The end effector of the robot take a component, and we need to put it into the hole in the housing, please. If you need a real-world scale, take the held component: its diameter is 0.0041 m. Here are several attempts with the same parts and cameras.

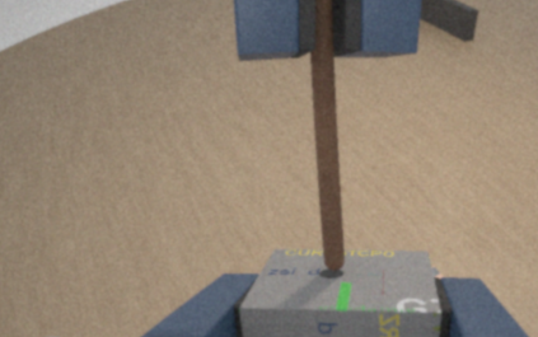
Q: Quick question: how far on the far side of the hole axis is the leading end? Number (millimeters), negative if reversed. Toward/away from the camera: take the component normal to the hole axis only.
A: 1.0
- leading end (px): [335, 269]
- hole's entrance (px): [331, 273]
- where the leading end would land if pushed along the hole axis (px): [335, 271]
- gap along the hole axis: 0.4 mm

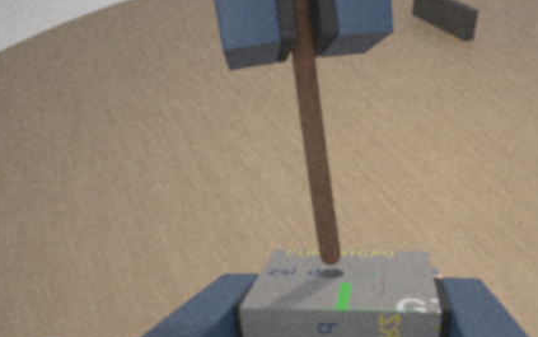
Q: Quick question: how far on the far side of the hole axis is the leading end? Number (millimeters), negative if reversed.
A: 0.1
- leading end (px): [331, 264]
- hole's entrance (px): [331, 273]
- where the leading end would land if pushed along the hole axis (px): [332, 273]
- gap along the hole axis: 1.8 mm

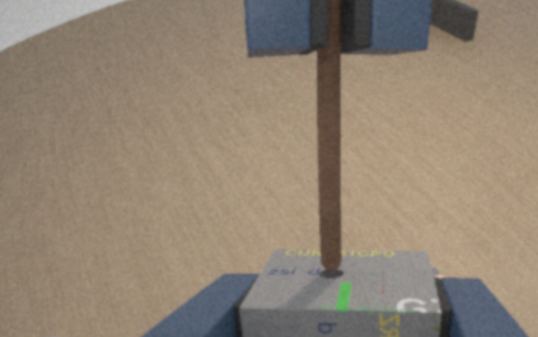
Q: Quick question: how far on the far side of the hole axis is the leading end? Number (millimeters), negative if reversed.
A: 0.0
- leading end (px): [331, 269]
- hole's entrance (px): [331, 273]
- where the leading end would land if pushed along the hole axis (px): [331, 273]
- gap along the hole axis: 0.8 mm
